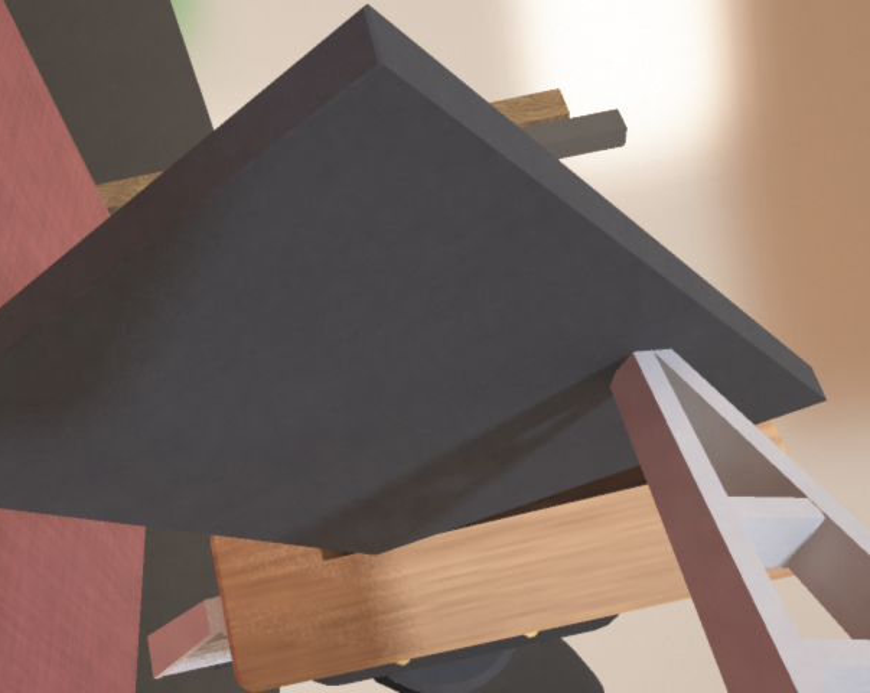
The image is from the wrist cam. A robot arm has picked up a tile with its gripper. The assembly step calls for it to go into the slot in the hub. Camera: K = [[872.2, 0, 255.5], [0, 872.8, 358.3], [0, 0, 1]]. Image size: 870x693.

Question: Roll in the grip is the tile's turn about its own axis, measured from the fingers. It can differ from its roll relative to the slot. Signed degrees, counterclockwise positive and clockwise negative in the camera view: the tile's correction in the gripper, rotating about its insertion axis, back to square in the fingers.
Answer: -12°
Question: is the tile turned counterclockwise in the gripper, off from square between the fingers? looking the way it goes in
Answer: yes
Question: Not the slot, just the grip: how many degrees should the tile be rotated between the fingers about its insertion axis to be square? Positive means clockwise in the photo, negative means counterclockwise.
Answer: 12°
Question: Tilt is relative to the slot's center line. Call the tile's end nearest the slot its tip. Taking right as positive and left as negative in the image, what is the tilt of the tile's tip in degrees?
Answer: 32°
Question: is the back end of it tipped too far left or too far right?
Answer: left
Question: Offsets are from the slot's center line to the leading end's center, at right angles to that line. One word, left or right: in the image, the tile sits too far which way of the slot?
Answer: right
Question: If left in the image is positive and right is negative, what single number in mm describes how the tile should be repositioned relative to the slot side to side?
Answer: +4 mm
